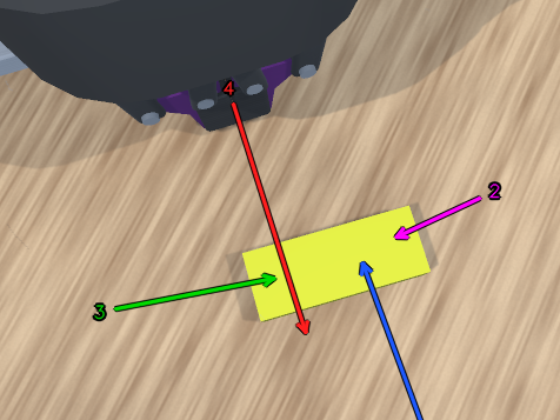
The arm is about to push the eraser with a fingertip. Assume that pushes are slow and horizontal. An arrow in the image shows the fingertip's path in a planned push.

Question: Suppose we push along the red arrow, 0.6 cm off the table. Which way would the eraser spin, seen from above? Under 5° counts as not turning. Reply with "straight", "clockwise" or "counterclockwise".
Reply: counterclockwise
